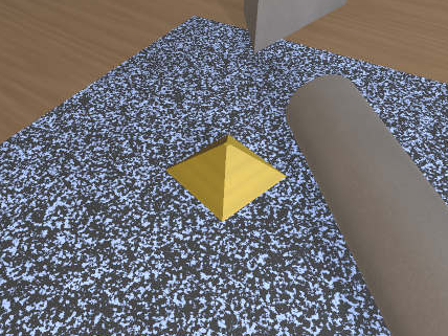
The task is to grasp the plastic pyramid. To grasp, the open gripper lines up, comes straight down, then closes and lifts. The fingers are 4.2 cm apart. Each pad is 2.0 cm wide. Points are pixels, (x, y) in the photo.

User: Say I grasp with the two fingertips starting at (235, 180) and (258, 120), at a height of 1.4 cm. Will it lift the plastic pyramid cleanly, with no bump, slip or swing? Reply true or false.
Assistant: false
